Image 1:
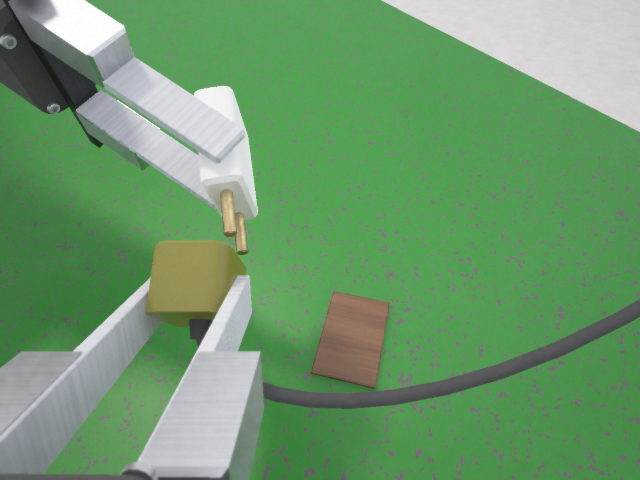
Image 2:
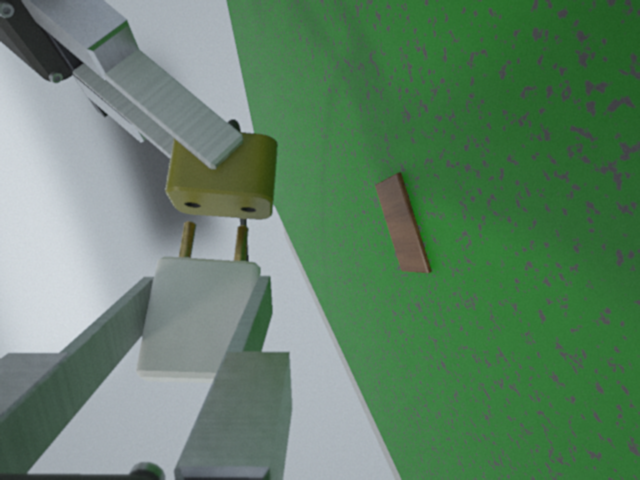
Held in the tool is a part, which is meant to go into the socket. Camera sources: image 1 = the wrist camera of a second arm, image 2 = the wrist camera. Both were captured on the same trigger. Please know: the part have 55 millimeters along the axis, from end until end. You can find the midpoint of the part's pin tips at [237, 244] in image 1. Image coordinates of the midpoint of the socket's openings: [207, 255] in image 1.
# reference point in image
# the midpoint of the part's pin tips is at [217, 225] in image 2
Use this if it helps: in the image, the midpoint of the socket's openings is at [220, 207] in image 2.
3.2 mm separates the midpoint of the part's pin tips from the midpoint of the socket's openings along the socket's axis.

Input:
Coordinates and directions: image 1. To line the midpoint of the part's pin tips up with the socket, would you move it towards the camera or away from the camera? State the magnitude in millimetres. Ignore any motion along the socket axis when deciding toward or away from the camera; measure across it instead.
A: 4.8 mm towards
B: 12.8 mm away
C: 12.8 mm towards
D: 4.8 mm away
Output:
D

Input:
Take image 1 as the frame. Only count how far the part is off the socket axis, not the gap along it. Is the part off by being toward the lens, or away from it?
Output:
Toward the lens, 4.8 mm.

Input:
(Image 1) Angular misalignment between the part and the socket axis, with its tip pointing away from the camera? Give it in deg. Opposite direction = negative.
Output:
-3

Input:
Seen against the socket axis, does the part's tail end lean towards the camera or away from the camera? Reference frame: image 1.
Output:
Away

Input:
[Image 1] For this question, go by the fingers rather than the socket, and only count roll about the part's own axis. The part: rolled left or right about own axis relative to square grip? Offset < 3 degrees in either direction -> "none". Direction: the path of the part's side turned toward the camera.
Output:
Left
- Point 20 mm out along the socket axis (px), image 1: [212, 203]
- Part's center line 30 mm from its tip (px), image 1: [228, 169]
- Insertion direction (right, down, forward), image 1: [0.00, 0.94, -0.34]
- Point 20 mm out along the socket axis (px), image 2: [214, 263]
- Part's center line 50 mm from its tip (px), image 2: [198, 365]
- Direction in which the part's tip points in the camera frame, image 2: [0.01, -0.90, 0.44]
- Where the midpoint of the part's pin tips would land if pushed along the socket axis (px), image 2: [218, 216]
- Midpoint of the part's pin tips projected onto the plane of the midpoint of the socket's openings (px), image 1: [236, 253]
